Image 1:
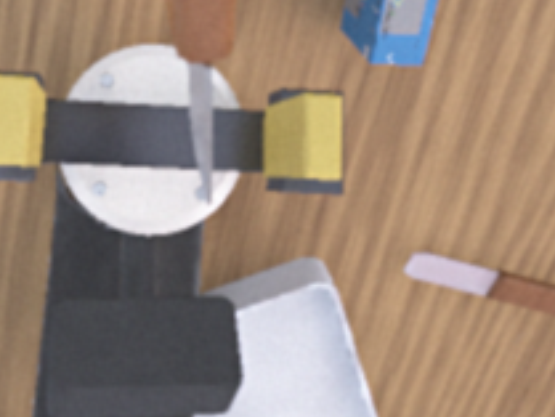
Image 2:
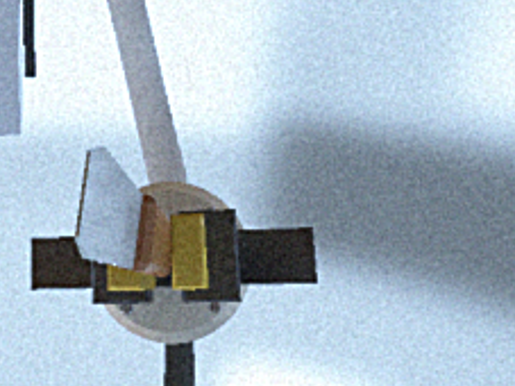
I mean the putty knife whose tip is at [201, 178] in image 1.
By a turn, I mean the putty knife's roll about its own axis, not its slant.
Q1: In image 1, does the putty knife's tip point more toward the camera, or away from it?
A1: Away

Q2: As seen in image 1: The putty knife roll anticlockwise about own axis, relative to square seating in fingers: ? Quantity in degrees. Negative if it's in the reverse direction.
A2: 9
